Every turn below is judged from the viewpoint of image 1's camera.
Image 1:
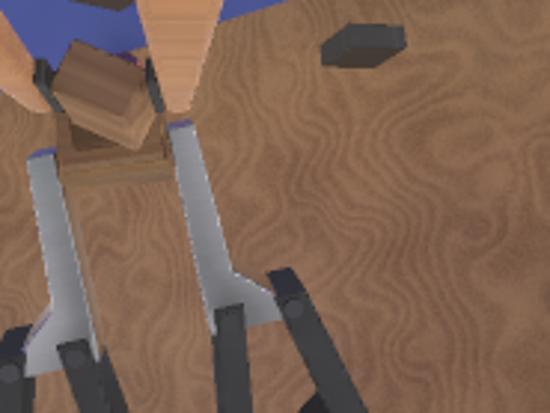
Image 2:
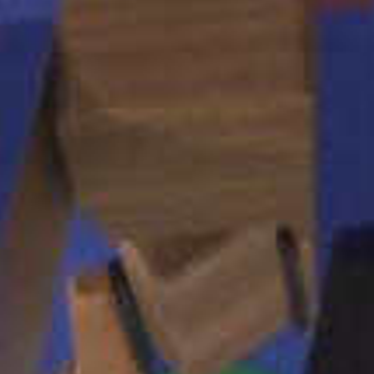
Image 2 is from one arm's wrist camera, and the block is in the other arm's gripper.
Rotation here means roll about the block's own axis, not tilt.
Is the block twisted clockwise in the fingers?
yes
